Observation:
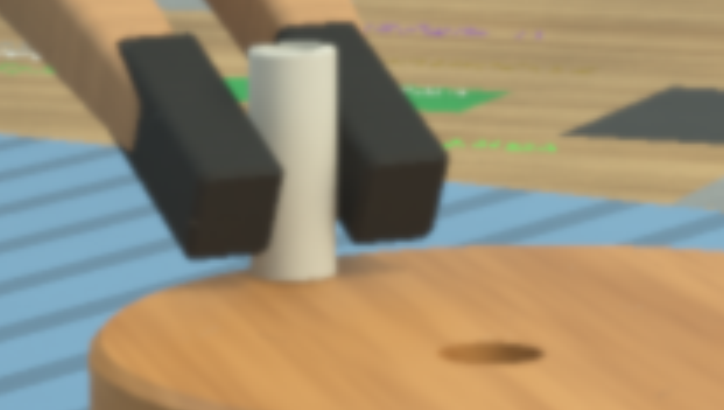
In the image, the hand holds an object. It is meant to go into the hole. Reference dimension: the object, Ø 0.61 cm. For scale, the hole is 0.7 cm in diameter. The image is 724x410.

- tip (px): (292, 273)
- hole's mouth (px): (490, 353)
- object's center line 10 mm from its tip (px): (291, 132)
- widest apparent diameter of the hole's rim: 108 px
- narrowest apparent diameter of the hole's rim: 23 px
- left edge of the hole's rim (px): (436, 353)
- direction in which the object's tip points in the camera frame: [0.03, 0.96, 0.28]
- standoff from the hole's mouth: 0 mm
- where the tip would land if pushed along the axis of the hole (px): (292, 277)
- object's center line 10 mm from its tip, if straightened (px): (293, 133)
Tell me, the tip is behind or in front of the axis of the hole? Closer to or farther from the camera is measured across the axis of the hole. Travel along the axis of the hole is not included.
behind
